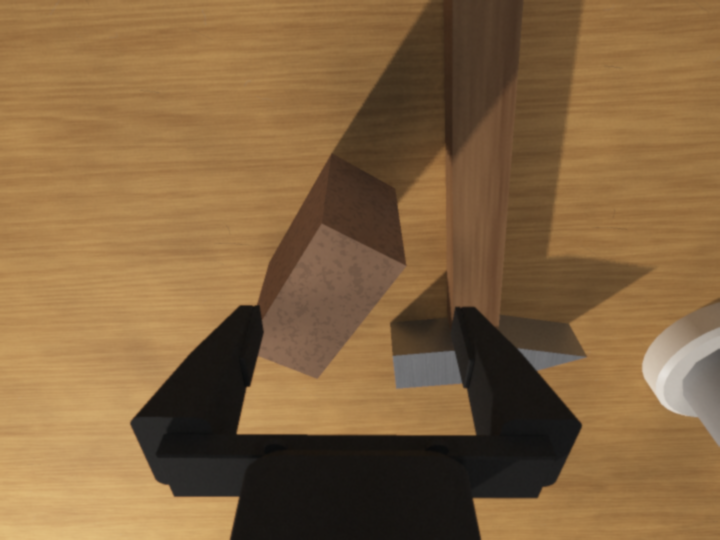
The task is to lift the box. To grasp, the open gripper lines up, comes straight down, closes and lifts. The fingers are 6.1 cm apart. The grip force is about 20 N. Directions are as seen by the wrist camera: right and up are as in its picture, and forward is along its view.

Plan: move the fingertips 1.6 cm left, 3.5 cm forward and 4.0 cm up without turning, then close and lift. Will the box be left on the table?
Yes
